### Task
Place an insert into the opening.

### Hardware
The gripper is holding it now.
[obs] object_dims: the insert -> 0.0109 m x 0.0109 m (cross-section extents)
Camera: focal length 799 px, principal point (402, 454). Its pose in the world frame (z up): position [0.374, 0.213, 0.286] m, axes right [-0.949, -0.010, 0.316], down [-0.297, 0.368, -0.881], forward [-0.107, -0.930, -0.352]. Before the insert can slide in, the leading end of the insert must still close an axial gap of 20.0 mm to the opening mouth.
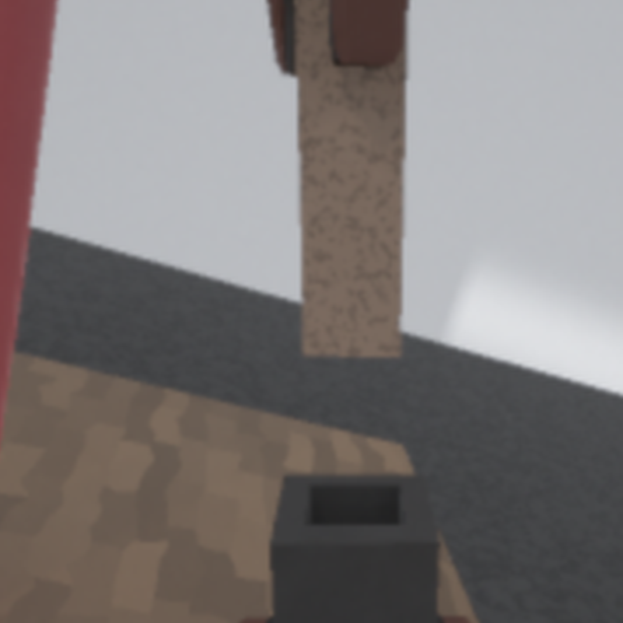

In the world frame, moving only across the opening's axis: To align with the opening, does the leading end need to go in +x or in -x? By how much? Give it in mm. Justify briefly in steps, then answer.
Move right ≈ 0.2 mm, along [-0.95, -0.07, 0.29]
Move away from the camera ≈ -1.6 mm, along [0.06, -1.00, -0.02]
x: 0.2 × -0.95 + -1.6 × 0.06 = -0.3 mm
Answer: -x, 0.3 mm
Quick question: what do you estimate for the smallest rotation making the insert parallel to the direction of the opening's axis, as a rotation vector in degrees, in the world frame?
[0, 0, 0]
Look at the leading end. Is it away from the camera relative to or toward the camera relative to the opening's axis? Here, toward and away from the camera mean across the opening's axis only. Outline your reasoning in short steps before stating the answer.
Leading end at (354, 344), opening at (355, 504)
Gap along the axis ≈ 20.0 mm
Pushed straight in, it lands at (354, 498)
Its miss has a component of 5.4 px away from the camera
Scale that way ≈ 3.34 px/mm
Offset = 5.4 / 3.34 = 1.6 mm
Answer: away
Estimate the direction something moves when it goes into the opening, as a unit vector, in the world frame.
[-0.29, 0.00, -0.96]
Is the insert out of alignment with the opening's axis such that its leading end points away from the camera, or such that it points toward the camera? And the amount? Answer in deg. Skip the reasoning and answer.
0°
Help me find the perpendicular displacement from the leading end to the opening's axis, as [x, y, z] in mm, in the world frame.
[-0.3, 1.6, 0.1]
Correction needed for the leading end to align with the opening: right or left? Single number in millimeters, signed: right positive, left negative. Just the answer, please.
0.2
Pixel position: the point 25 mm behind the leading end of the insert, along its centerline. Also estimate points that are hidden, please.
(354, 114)
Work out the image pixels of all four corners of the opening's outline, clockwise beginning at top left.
(310, 485), (400, 484), (405, 525), (305, 525)
